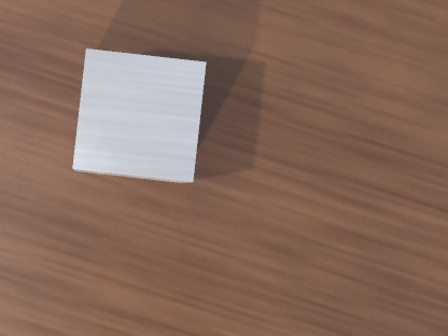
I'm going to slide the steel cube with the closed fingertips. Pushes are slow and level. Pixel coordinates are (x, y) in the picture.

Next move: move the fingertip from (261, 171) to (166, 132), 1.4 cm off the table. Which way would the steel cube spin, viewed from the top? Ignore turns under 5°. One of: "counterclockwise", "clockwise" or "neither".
neither
